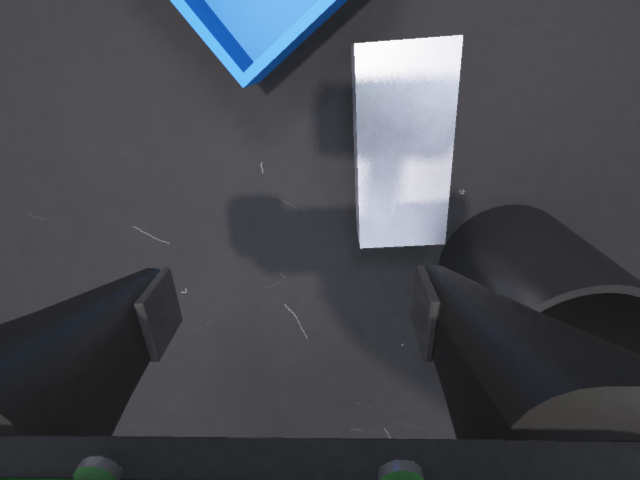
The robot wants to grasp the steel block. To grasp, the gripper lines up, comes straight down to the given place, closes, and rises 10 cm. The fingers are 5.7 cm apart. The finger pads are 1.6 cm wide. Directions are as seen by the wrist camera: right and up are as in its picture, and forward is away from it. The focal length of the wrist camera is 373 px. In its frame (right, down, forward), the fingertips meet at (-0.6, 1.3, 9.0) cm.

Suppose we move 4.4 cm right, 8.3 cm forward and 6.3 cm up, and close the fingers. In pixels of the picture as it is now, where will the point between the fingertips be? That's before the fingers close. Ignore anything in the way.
(402, 132)

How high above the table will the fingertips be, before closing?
1.9 cm

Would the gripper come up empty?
No

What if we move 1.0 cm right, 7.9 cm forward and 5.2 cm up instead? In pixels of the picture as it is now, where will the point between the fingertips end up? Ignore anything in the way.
(327, 154)

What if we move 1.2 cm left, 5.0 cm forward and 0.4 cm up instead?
(270, 263)

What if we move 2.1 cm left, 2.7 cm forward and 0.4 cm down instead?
(231, 292)
